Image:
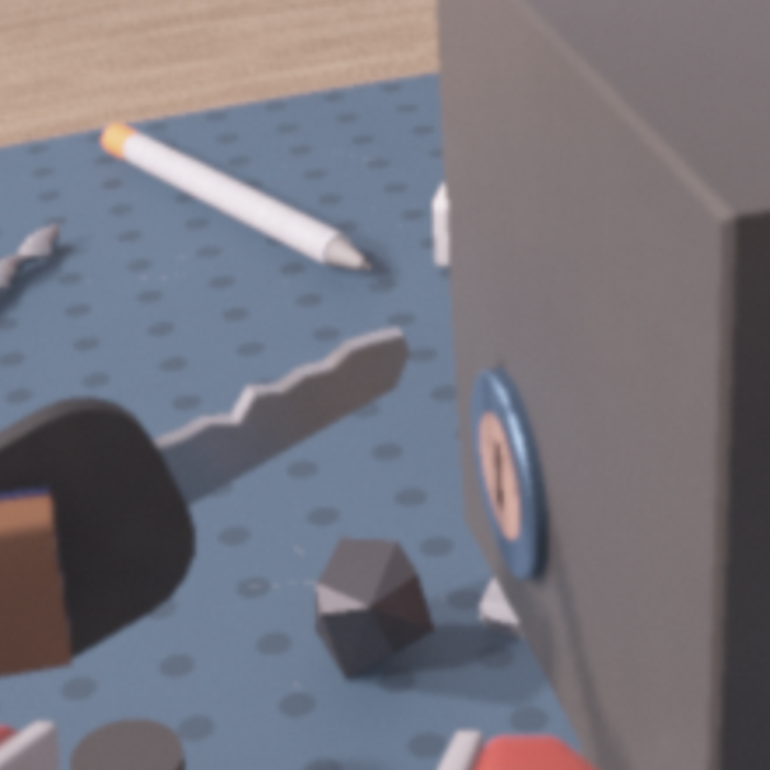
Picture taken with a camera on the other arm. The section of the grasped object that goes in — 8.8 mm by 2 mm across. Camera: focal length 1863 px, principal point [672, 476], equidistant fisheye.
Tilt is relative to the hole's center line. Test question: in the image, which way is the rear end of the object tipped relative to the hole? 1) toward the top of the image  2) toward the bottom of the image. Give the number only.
2

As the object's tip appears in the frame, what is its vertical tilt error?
Tip tilted up

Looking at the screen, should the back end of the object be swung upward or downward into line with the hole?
upward

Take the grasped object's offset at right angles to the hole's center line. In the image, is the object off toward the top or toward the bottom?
Top

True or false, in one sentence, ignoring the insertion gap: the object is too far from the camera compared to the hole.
False, it is not too far from the camera.
